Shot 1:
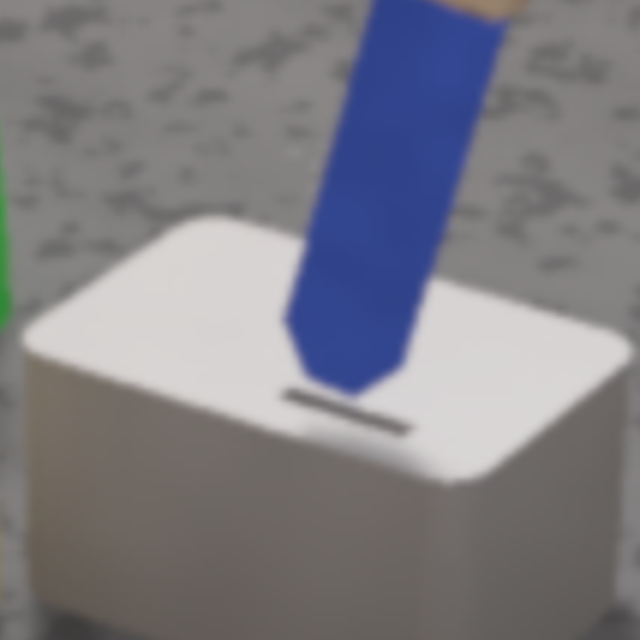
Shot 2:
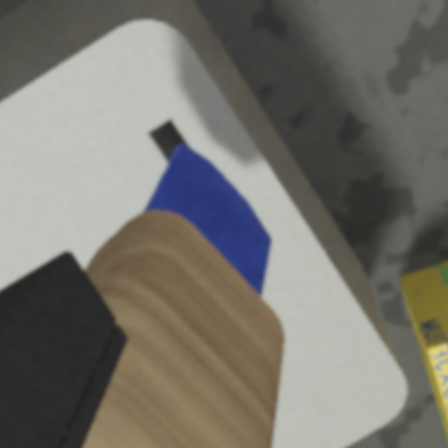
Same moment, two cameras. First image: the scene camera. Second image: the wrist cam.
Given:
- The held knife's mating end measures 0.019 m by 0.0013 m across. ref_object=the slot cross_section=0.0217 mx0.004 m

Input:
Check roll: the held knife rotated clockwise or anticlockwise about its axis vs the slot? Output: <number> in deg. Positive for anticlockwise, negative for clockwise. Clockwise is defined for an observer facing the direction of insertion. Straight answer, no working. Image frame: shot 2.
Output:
11
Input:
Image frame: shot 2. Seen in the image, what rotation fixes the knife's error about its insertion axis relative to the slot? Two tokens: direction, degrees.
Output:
clockwise 11
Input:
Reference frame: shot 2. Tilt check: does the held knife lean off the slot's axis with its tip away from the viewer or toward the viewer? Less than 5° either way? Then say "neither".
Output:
away
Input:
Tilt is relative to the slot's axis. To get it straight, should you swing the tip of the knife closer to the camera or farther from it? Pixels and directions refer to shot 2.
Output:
closer
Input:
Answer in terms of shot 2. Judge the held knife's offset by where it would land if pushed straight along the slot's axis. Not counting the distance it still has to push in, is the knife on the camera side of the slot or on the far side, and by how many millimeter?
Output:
On the camera side, 1.6 mm.
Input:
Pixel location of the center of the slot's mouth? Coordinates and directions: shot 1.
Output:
(346, 411)
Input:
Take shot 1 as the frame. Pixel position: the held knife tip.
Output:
(329, 388)
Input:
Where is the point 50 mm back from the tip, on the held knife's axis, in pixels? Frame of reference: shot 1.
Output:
(415, 92)
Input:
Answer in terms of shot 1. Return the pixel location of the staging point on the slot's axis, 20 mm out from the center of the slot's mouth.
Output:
(349, 288)
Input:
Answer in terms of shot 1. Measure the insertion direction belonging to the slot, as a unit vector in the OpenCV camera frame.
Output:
[0.00, 0.83, 0.56]
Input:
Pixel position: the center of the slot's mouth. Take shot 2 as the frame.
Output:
(198, 184)
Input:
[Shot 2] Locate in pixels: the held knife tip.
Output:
(228, 182)
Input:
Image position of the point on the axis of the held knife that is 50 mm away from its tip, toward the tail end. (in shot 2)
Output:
(200, 266)
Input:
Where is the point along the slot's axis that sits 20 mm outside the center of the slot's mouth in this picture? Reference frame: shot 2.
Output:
(209, 237)
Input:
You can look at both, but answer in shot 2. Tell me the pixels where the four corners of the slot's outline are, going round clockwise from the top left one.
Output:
(148, 133), (170, 119), (247, 232), (225, 245)
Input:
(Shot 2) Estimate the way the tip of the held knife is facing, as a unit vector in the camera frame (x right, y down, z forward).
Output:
[-0.02, -0.40, 0.92]
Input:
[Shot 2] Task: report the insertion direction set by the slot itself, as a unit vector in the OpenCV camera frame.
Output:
[-0.17, -0.55, 0.82]
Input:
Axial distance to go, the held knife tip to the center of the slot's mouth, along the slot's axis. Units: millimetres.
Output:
5.8 mm
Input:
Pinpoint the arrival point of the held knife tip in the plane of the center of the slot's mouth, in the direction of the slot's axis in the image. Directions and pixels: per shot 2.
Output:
(224, 168)
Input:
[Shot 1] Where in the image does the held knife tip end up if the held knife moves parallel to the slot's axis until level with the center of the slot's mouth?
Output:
(329, 423)
